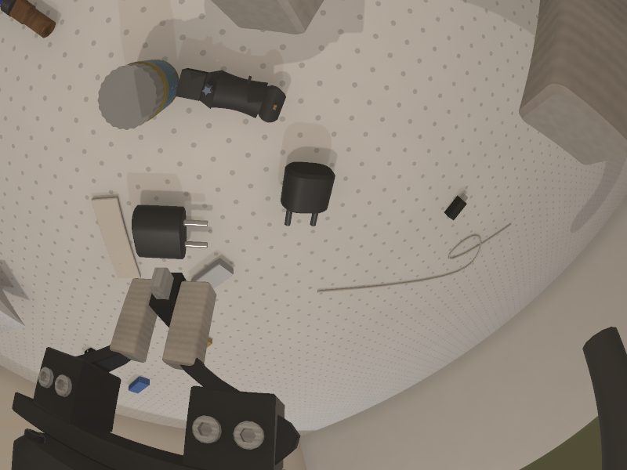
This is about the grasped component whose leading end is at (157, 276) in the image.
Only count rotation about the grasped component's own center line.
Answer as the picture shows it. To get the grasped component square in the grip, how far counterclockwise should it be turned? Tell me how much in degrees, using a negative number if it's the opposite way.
-4.5
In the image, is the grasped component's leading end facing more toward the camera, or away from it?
Toward
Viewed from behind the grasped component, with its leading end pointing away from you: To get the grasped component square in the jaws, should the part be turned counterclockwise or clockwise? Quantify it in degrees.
4.5 degrees counterclockwise
